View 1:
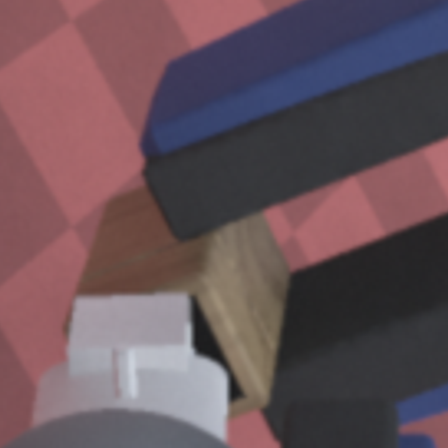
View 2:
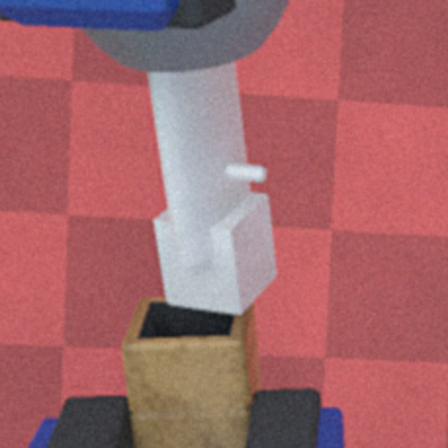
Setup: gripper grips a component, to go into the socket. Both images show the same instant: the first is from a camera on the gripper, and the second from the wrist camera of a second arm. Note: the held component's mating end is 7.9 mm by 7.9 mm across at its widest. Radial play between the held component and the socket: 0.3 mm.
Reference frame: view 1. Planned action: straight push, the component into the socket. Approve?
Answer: No. Swing the component's back end 5 degrees to the left and 2 degrees away from the viewer, pivoting on its tip. Turn it 22 degrees anticlockwise, as seen from its back end. Shift the component 2.5 mm to the right and 2.5 mm away from the viewer. Then guide it straight in.
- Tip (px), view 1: (136, 344)
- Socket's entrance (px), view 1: (165, 366)
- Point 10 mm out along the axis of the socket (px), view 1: (149, 432)
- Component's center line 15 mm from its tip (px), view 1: (127, 441)
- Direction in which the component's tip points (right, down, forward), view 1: [-0.10, -0.46, 0.88]
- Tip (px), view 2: (223, 291)
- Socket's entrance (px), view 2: (189, 318)
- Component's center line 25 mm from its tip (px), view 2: (189, 41)
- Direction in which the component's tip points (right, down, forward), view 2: [0.04, 0.85, 0.53]
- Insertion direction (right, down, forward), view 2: [0.02, 0.89, 0.45]
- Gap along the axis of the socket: 2.6 mm
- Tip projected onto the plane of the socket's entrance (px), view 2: (225, 315)
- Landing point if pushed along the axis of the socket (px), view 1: (140, 328)

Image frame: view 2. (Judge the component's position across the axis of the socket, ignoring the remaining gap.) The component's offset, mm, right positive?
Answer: 3.5 mm
